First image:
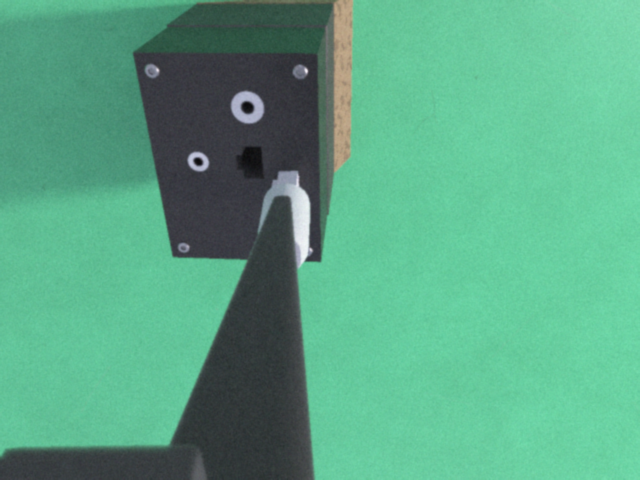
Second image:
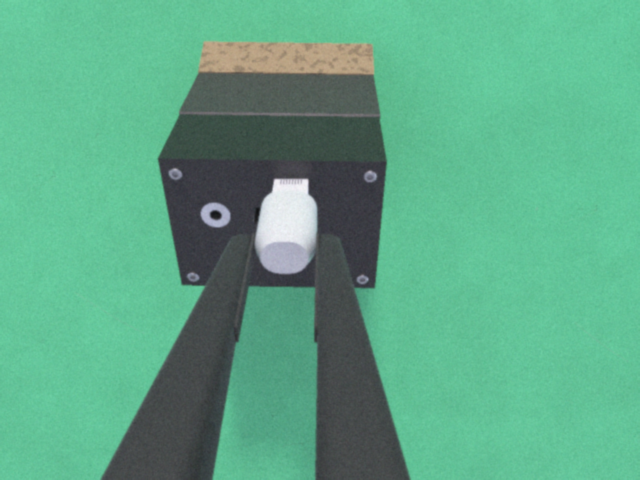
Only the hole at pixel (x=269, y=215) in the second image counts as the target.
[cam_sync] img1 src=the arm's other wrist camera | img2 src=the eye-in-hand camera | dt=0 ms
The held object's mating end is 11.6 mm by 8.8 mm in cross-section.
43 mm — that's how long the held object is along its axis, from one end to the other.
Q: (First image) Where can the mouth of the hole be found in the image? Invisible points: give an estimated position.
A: [252, 162]

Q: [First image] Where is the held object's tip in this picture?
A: [289, 185]

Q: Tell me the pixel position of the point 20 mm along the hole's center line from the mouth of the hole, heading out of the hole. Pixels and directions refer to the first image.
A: [241, 190]

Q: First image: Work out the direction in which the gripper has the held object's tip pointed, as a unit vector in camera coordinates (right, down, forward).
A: [0.01, -0.55, 0.84]

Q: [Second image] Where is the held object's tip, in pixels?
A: [291, 187]

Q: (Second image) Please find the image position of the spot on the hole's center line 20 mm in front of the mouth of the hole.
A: [264, 249]

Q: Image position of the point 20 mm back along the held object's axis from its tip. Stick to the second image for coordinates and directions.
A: [288, 217]

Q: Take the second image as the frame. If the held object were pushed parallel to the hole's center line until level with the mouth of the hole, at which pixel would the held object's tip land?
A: [291, 187]

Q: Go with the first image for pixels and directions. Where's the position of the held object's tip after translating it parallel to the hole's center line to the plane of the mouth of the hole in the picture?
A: [289, 185]

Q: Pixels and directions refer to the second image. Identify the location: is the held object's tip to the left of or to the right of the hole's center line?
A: right

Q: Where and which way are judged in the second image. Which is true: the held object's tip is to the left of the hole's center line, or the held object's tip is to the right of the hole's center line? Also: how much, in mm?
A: 6.7 mm right

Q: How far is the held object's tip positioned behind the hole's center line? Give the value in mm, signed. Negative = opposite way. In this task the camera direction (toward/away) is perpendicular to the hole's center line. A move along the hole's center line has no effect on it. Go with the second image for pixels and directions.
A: -13.5

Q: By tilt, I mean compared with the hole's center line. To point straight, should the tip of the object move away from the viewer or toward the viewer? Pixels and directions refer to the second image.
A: toward

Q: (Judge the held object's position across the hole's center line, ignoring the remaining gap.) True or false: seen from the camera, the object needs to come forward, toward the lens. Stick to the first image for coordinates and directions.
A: True
